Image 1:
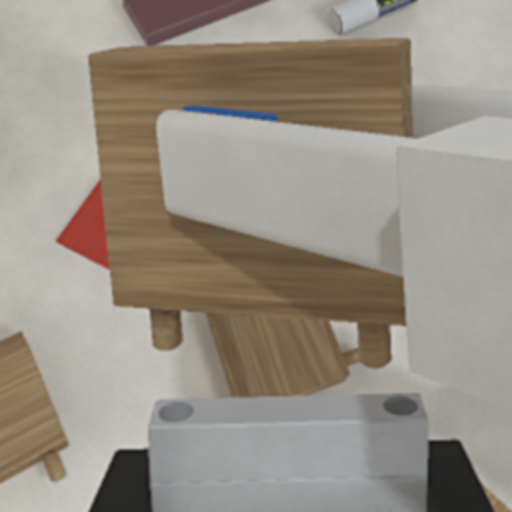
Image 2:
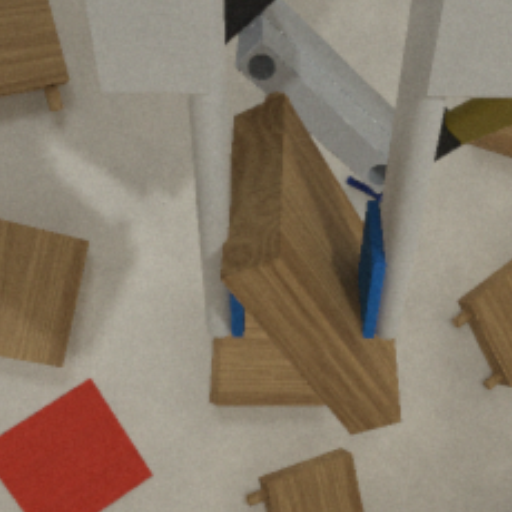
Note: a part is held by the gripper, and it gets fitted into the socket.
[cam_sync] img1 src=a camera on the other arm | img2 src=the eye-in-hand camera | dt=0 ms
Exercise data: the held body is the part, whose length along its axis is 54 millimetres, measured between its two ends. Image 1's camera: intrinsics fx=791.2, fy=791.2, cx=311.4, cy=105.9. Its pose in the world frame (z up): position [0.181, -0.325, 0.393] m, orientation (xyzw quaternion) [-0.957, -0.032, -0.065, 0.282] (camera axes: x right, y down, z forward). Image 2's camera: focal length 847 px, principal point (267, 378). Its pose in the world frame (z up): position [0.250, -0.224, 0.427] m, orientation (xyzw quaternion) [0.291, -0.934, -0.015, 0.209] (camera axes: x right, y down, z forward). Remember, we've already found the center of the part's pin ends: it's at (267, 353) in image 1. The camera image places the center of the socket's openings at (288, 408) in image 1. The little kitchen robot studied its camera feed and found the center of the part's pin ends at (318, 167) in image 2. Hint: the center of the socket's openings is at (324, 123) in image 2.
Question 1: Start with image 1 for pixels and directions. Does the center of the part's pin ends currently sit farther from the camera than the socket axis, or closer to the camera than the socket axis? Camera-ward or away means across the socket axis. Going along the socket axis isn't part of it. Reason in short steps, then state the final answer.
Image 1: leading end at (267, 353), socket at (288, 408)
Image 2: leading end at (318, 167), socket at (324, 123)
Let g be the gap along the axis, d the offset away from image 1's camera, and s the offset to the right in image 1
s ≈ -3.4 mm
In image 1 it looks 9.0 mm out along the axis: 0.84 g + 0.53 d + 0.01 s = 9.0
In image 2 it looks -1.4 mm across the axis (right is positive): -0.72 d - 0.69 s = -1.4
Solving: g = 7.5 mm, d = 5.2 mm
Final answer: Farther
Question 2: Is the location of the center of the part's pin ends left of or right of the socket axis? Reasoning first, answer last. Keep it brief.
Leading end at (267, 353), socket at (288, 408)
Gap along the axis ≈ 7.5 mm
Pushed straight in, it lands at (268, 392)
Its miss has a component of 19.7 px left
Scale that way ≈ 5.82 px/mm
Offset = 19.7 / 5.82 = 3.4 mm
Final answer: Left
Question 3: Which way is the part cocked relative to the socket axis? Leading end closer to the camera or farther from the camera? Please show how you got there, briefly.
If it were straight, the part would be seen about 61° from end-on
It's seen about 63° from end-on
Its tail end leans 63 - 61 = 2° farther from the camera, so its leading end points closer to the camera
Final answer: Closer
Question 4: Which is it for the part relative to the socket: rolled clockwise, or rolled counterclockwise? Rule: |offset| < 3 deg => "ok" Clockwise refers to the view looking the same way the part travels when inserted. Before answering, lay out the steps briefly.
Across its leading end, its midline runs from (154, 344) to (391, 363)
Matched to the socket, that would run from (142, 362) to (391, 344)
So it's rolled about 18° clockwise
Final answer: Clockwise
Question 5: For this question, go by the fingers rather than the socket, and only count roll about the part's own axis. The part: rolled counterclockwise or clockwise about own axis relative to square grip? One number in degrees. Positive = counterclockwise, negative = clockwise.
29
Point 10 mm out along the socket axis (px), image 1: (287, 354)
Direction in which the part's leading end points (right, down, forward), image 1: [0.06, 0.98, 0.16]
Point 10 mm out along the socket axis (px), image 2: (324, 150)
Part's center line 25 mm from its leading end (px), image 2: (318, 248)
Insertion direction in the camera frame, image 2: [0.04, -0.76, 0.65]
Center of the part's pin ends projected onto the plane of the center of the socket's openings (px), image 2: (318, 147)
